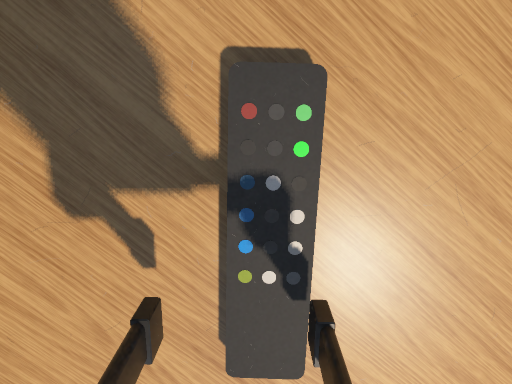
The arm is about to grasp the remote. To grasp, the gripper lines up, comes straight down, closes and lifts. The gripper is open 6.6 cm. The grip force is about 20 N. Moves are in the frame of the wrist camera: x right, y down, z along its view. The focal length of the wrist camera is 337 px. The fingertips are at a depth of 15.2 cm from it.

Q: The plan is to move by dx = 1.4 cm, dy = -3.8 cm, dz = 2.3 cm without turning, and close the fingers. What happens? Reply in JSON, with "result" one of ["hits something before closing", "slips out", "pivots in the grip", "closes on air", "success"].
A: {"result": "success"}
